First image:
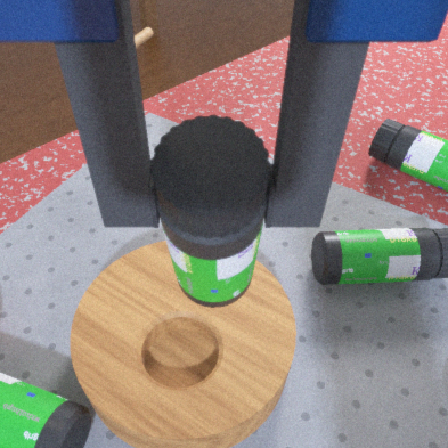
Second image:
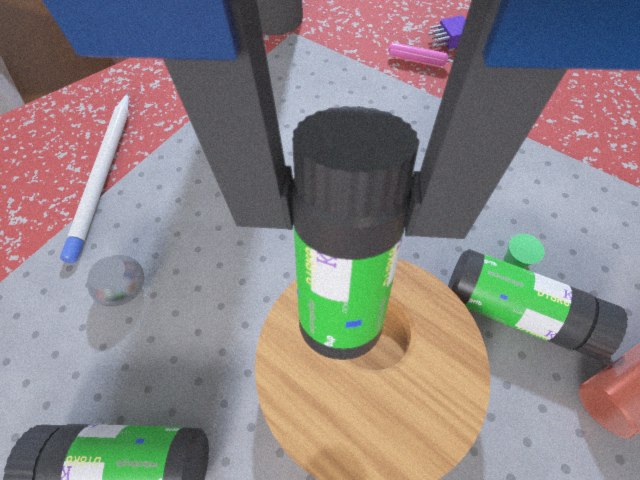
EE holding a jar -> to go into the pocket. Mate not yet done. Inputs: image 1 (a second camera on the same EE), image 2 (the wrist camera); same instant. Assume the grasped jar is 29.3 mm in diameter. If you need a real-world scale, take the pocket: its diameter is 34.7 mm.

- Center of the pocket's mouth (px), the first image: [180, 348]
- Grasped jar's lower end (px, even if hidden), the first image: [214, 272]
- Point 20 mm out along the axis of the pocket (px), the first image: [177, 325]
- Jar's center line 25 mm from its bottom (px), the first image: [213, 246]
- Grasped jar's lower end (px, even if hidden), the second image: [340, 324]
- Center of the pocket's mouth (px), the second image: [373, 330]
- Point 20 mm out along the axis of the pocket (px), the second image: [377, 317]
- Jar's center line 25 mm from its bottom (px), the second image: [343, 279]
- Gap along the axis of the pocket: 42 mm
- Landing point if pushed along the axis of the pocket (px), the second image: [339, 351]
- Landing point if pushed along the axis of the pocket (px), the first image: [214, 327]
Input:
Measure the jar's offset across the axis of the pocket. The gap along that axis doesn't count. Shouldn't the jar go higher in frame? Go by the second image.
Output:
Yes
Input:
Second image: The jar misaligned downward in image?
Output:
Yes
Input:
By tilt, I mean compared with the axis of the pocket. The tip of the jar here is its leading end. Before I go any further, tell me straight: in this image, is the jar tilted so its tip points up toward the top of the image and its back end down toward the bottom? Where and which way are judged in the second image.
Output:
No
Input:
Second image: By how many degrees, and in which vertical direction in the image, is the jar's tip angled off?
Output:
17° down
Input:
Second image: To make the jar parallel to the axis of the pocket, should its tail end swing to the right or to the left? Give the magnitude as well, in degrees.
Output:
2° left
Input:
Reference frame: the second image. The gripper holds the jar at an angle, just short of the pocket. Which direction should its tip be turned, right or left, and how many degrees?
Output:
Right, 2 degrees
